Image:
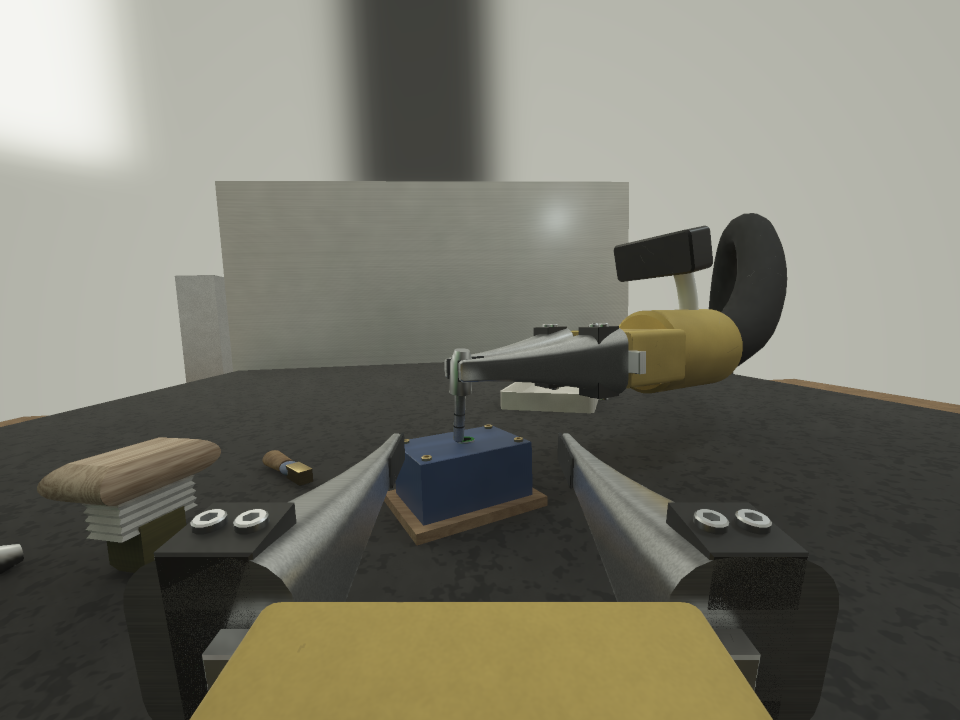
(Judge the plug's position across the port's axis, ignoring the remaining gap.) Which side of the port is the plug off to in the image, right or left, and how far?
Left, 4.3 mm
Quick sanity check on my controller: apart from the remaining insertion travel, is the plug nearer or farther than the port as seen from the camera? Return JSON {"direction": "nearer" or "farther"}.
{"direction": "nearer"}
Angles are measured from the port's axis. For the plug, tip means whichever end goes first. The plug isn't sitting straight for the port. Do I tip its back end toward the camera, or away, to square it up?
Away
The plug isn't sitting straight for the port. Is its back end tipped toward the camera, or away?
Toward
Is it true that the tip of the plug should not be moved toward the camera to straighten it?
No
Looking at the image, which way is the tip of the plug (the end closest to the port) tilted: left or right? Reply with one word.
left
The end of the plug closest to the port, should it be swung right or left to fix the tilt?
It should be swung right.
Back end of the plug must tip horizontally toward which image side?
Left
